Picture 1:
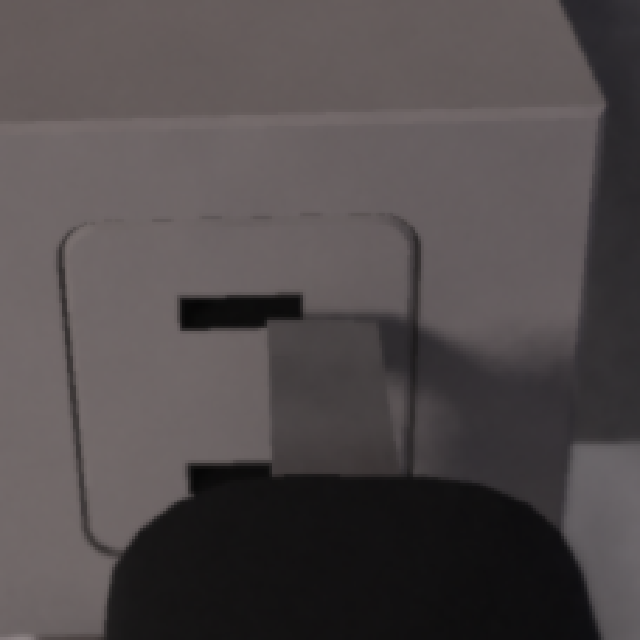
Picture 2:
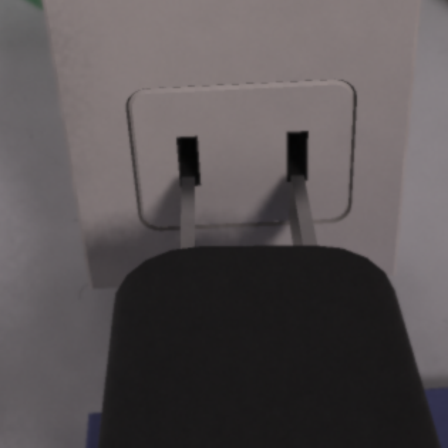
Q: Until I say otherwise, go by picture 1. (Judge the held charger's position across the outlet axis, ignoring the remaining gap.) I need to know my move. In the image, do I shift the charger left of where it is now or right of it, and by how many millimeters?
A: Left of it, 4 mm
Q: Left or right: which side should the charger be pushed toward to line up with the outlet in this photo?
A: left
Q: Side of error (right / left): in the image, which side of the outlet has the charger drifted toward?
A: Right
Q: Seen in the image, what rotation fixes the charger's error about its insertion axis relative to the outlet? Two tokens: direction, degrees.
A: anticlockwise 3
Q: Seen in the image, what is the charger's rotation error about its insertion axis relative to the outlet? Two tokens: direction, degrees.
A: clockwise 3
